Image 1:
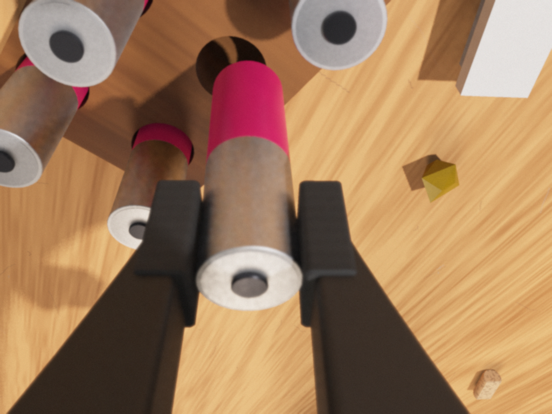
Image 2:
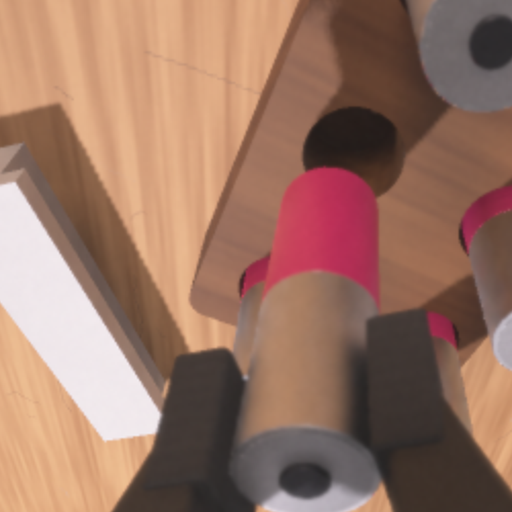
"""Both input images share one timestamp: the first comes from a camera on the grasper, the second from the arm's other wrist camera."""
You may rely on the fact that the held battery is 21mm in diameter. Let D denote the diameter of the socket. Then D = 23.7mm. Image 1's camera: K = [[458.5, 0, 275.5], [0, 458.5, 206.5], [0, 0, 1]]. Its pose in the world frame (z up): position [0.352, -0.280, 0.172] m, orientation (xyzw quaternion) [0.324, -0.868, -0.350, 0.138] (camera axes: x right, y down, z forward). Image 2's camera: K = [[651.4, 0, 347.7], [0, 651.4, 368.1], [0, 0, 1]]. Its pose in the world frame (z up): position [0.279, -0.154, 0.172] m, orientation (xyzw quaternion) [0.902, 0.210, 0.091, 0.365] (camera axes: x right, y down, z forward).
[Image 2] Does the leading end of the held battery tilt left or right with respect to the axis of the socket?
right
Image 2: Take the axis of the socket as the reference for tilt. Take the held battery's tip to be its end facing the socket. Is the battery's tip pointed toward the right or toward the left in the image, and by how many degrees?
Toward the right, 2°
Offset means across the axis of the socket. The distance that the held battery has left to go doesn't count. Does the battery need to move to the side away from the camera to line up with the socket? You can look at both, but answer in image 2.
No
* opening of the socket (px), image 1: (231, 70)
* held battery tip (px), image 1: (247, 92)
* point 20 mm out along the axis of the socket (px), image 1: (227, 102)
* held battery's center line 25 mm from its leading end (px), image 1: (248, 142)
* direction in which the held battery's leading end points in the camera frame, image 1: [-0.05, -0.71, 0.71]
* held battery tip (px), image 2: (329, 212)
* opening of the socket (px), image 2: (353, 157)
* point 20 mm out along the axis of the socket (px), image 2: (355, 202)
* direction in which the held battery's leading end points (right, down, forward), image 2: [0.03, -0.69, 0.72]
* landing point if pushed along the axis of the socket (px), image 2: (330, 172)
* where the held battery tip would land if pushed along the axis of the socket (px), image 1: (249, 64)
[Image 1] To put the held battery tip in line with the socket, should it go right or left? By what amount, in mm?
6 mm left
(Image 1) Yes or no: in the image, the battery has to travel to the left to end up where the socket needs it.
Yes
